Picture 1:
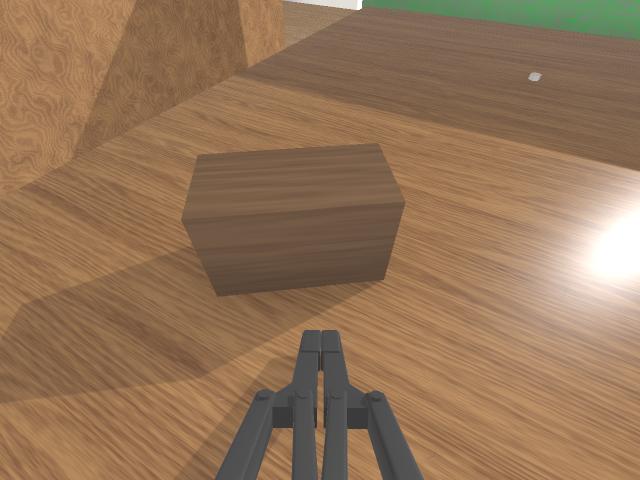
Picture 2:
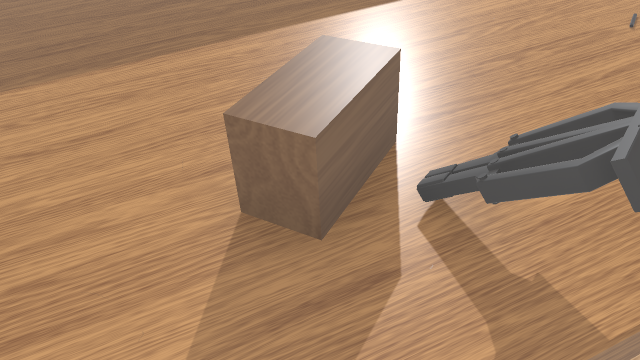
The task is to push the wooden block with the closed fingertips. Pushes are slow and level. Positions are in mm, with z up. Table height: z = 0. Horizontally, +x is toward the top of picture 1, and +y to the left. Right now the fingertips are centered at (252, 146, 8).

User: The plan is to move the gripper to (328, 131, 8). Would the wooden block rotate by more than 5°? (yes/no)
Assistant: yes

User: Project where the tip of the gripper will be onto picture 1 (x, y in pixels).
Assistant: (340, 237)

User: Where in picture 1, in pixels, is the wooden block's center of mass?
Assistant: (296, 221)
